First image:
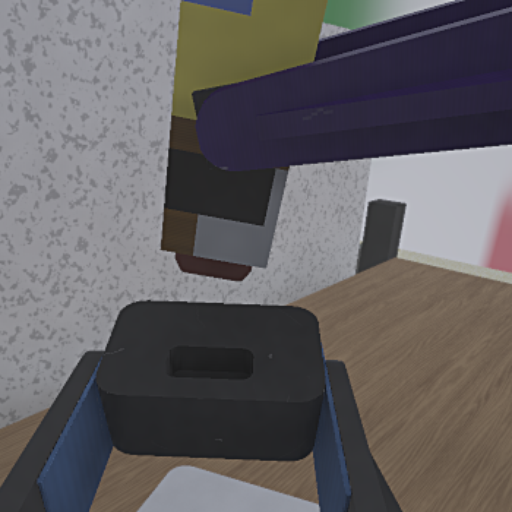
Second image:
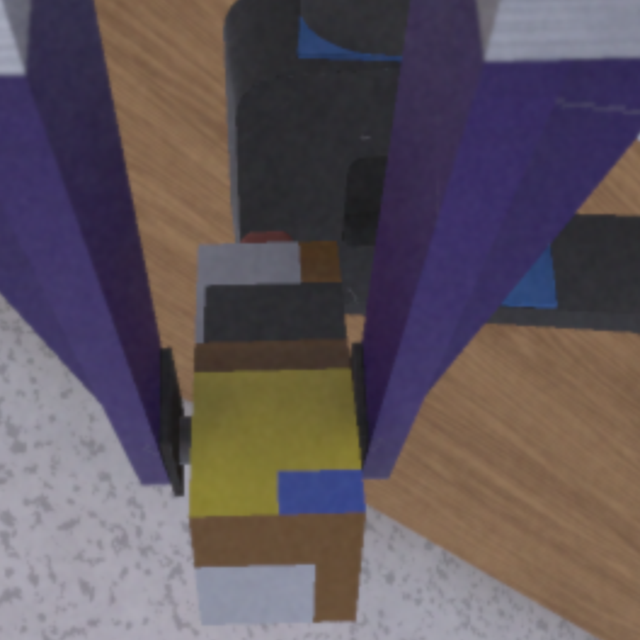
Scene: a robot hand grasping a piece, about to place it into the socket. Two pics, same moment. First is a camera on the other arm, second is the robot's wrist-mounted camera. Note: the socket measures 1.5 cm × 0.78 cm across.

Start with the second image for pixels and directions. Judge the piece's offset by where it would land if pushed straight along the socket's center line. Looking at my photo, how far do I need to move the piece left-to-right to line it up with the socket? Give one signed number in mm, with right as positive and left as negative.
+14.5 mm
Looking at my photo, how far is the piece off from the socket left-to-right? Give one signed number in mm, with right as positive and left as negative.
-14.5 mm
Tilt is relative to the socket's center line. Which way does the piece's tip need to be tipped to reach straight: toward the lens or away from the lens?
Toward the lens, by 10°.
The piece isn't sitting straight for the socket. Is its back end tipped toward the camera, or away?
Toward
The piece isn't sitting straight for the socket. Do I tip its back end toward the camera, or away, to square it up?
Away
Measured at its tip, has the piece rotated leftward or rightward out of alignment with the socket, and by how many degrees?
Rightward, 3°
